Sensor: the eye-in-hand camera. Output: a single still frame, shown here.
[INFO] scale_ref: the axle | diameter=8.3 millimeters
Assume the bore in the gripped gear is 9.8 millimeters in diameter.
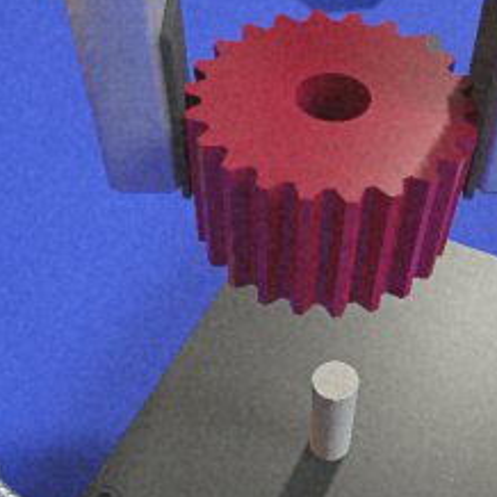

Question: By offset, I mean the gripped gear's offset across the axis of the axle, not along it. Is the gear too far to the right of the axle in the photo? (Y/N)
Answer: N

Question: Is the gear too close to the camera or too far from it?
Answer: Too far
